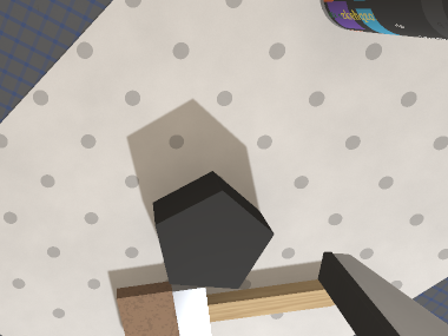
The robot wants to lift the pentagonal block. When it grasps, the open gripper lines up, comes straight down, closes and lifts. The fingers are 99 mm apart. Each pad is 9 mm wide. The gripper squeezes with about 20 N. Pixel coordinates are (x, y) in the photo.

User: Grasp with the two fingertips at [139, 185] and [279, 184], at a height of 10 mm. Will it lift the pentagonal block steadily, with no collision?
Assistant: No.
